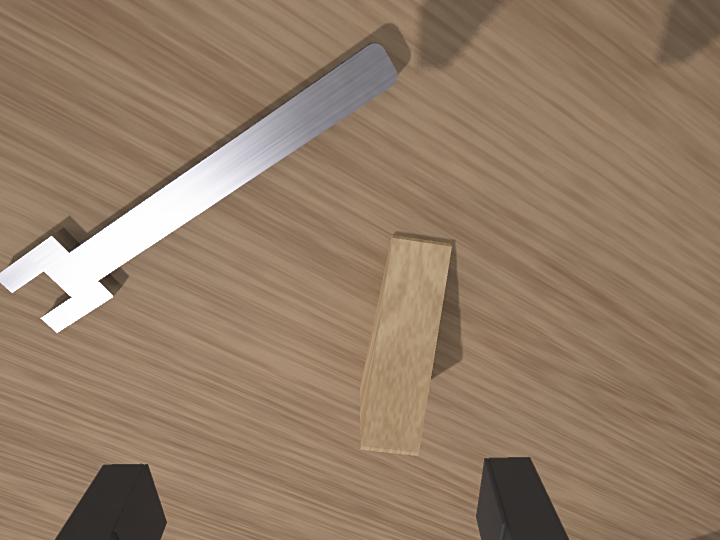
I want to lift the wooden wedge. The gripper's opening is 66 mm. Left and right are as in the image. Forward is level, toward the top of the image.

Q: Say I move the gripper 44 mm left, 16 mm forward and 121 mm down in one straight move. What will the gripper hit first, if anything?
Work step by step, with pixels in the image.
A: Path of the gripper's tip: (318, 491) to (231, 209)
Height above the table: 120 mm to 0 mm
After 120 mm, a finger hits the wrench at (145, 200).
Answer: The wrench
